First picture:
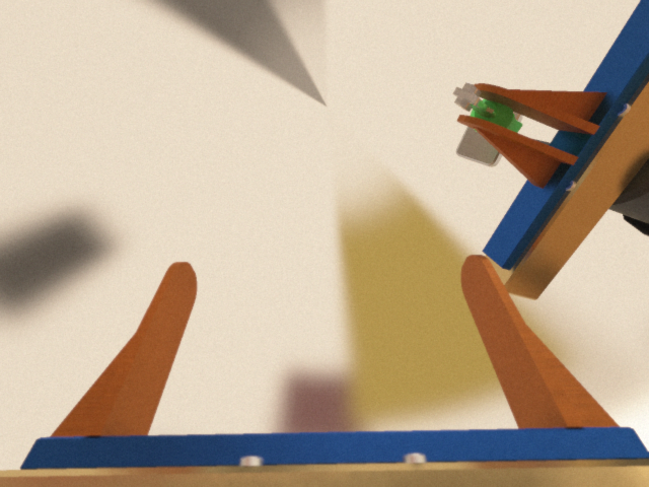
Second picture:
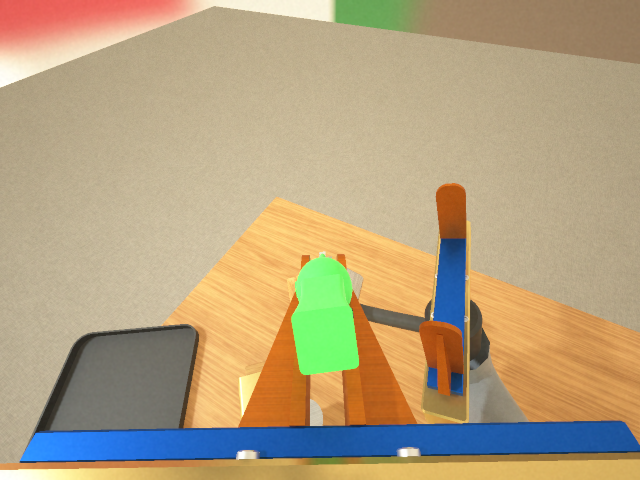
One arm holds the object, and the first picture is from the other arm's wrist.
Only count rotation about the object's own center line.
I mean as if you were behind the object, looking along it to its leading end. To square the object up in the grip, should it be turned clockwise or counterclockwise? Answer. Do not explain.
clockwise

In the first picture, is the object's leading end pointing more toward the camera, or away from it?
toward

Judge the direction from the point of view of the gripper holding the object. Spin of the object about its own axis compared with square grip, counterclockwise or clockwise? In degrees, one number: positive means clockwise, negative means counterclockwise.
-7
